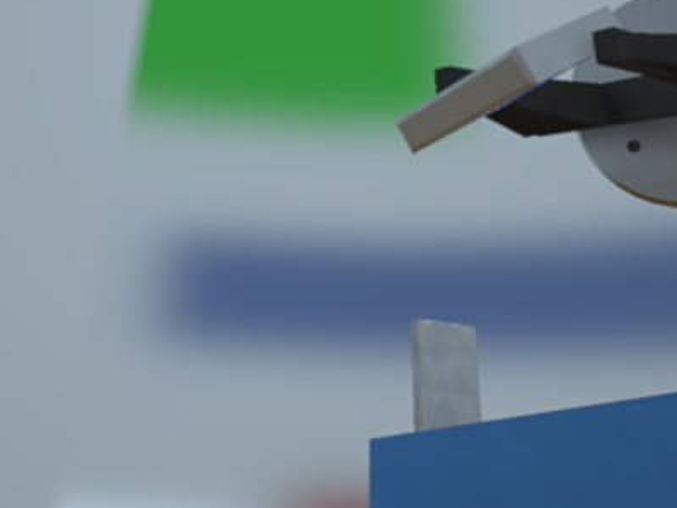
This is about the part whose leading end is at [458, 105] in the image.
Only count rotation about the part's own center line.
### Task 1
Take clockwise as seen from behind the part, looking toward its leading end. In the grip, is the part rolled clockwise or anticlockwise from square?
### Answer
Clockwise
